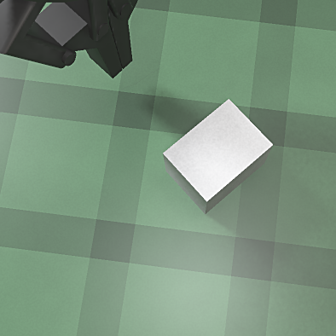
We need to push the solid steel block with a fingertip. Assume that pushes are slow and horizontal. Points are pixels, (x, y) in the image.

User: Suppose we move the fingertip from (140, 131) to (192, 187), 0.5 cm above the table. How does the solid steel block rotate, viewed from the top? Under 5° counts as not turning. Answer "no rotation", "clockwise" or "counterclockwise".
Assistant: counterclockwise
